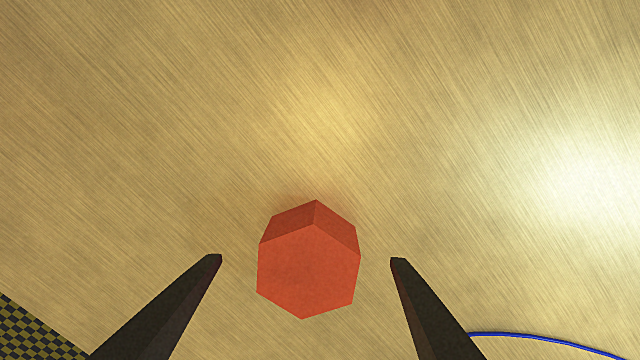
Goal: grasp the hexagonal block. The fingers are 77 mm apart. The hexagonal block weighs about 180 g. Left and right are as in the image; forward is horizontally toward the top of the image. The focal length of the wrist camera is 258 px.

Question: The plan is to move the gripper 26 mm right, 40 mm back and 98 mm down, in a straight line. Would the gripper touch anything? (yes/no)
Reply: yes

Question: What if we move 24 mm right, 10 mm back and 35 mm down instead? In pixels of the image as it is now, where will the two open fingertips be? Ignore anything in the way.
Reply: (285, 237) and (415, 239)

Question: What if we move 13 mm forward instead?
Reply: (218, 233) and (392, 236)
